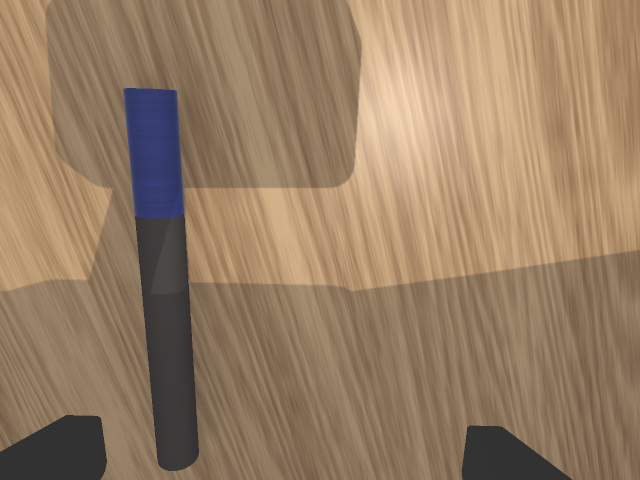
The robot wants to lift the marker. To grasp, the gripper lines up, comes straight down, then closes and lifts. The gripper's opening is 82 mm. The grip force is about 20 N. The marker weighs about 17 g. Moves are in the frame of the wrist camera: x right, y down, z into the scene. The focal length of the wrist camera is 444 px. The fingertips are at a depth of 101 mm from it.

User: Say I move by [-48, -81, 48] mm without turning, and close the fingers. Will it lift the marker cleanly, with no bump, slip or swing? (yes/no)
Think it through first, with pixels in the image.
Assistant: Open fingertips: [32, 136] and [275, 140]
Their height above the table: 4 mm
Way in: clear.
The fingers overlap it by 13 mm from their tips.
Width at the pads: 15 mm
Once gripped, the pads press on it head-on.
Weight: about 17 g
Center of mass: [166, 293], 54 mm horizontally from the middle of where it's gripped
The pads can hold that.
Answer: yes

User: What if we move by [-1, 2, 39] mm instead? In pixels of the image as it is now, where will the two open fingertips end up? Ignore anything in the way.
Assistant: [160, 391] and [420, 398]

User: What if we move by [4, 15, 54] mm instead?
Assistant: [189, 415] and [425, 421]
